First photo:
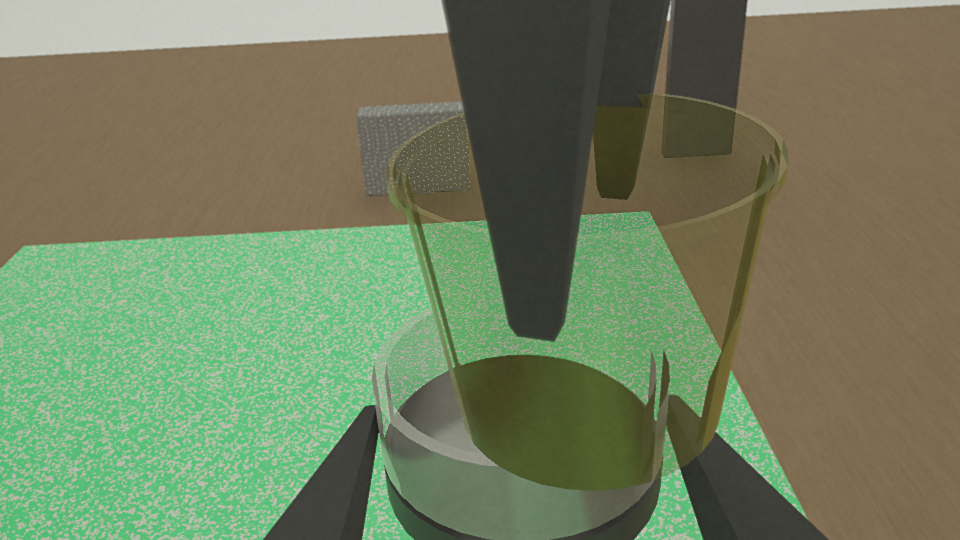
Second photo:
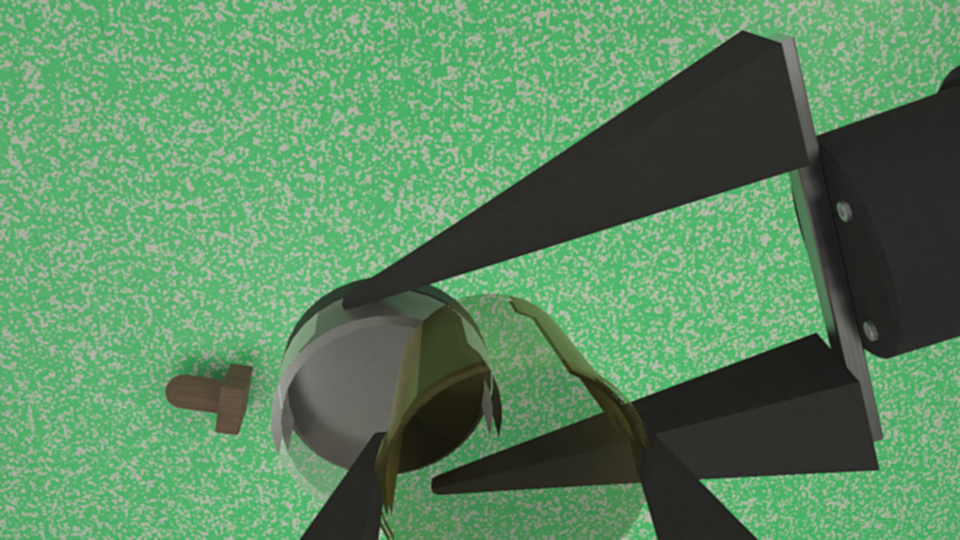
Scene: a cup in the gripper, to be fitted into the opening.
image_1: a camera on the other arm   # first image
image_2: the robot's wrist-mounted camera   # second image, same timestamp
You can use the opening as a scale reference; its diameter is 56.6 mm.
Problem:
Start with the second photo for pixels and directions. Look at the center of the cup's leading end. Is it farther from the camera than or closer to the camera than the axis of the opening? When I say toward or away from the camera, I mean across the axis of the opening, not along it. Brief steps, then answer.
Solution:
The second photo: leading end at (486, 372), opening at (388, 421)
The first photo: leading end at (588, 398), opening at (519, 363)
Let g be the gap along the axis, d the offset away from the second photo's camera, and s the offset to the right in the second photo
s ≈ 26.7 mm
In the second photo it looks -10.5 mm out along the axis: 0.51 g + 0.86 d - 0.1 s = -10.5
In the first photo it looks -6.3 mm out along the axis: 0.8 g + 0.13 d - 0.58 s = -6.3
Solving: g = 14.3 mm, d = -17.6 mm
Answer: closer
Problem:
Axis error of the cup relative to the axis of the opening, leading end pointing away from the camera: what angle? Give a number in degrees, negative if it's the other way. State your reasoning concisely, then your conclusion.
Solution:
If it were straight, the cup would be seen about 28° from end-on
It's seen about 31° from end-on
Its tail end leans 31 - 28 = 3° farther from the camera, so its leading end points closer to the camera
Answer: -3
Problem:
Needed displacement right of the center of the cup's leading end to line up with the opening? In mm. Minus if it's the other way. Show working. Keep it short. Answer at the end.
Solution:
Leading end at (486, 372), opening at (388, 421)
Gap along the axis ≈ 14.3 mm
Pushed straight in, it lands at (479, 347)
Its miss has a component of 100.3 px right
Scale that way ≈ 3.76 px/mm
Offset = 100.3 / 3.76 = 26.7 mm
Answer: -26.7
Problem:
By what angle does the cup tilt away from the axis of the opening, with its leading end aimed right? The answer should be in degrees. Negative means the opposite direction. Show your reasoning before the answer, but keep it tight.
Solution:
Leading end at (486, 372)
30 mm back along its center line: (504, 442)
If it were straight, that would be at (504, 437)
The difference has a component of 1.1 px left
At about 4.67 px/mm, that's 1.1 / 4.67 = 0.2 mm
Its tail end leans asin(0.2 / 30) = 0° that way
Answer: 0
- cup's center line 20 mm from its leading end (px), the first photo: (584, 297)
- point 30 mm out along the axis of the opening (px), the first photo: (515, 236)
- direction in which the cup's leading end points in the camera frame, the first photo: [0.09, 0.87, 0.48]
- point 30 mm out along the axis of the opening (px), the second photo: (391, 487)
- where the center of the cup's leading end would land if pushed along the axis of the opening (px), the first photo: (586, 462)
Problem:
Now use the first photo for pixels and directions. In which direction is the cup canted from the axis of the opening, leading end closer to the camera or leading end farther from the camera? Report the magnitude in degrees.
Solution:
1 degree closer
